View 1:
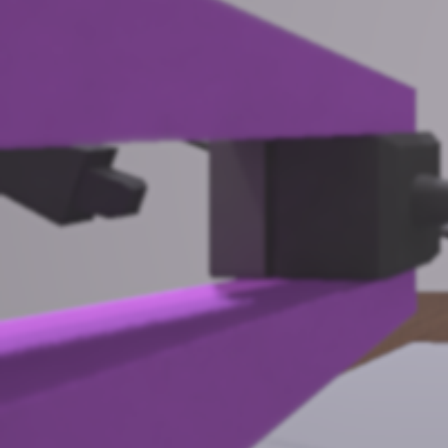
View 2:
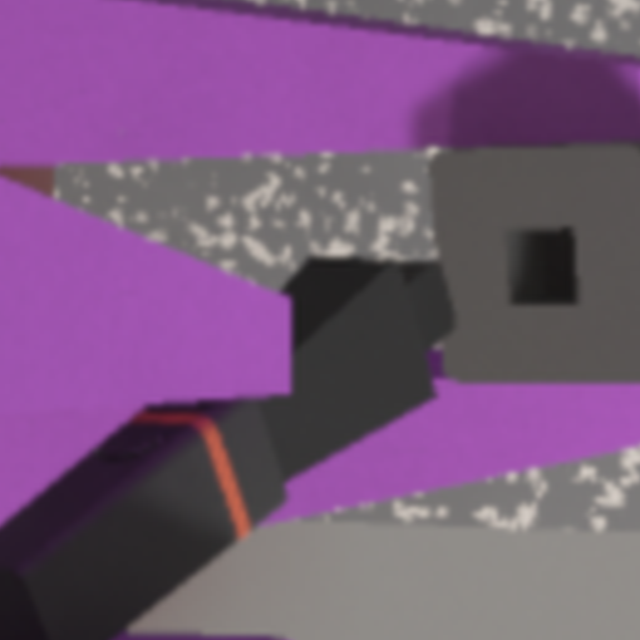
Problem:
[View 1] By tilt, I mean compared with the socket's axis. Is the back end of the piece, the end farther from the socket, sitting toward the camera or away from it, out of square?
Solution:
Toward the camera

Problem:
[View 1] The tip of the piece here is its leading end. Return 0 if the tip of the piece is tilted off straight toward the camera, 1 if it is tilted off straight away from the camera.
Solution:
1

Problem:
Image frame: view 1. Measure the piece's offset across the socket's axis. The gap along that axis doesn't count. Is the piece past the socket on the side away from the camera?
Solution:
No

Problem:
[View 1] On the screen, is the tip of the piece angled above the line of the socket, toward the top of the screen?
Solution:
No
